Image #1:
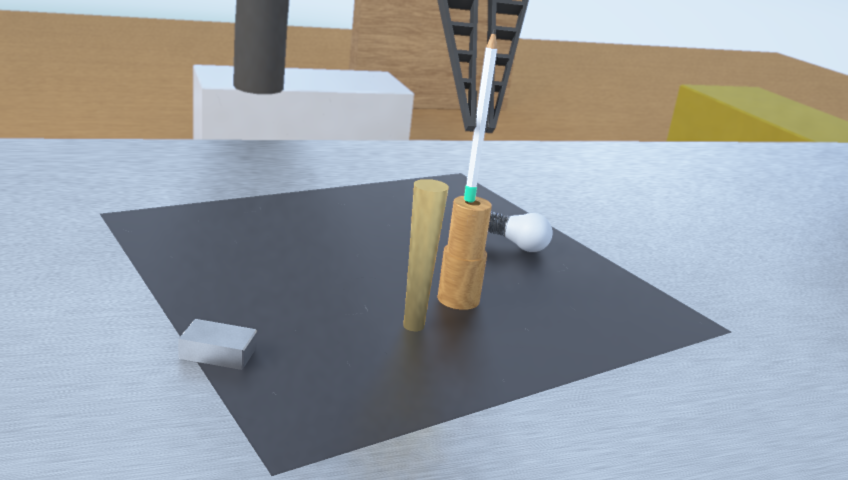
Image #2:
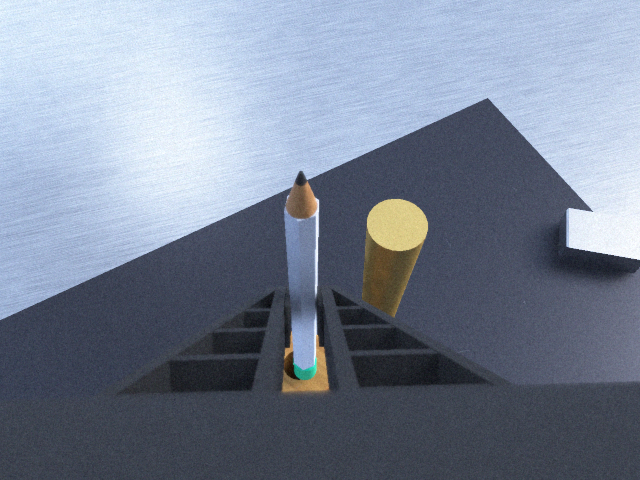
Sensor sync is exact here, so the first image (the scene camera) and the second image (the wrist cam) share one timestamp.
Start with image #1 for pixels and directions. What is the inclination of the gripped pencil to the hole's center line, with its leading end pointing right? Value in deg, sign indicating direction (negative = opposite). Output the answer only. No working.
0
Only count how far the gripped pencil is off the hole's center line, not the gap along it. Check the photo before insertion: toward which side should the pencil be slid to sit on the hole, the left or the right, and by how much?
The right, 2.3 mm
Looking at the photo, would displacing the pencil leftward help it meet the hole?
No
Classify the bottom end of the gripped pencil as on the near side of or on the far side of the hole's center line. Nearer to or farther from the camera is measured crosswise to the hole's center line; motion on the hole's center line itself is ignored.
far side
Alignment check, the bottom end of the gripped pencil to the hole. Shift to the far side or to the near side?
near side
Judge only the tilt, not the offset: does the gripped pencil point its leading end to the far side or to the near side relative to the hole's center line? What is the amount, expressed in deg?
0 degrees
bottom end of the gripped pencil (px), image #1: [469, 200]
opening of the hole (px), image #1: [472, 202]
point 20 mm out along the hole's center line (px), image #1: [477, 172]
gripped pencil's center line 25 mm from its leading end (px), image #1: [474, 163]
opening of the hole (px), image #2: [298, 364]
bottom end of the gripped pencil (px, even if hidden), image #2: [305, 370]
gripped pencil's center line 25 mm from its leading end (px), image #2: [304, 341]
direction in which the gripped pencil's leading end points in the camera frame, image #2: [-0.01, 0.51, 0.86]
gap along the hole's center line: 0.1 mm
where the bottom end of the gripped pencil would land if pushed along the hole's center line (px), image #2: [305, 370]
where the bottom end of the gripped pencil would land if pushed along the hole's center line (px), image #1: [469, 201]
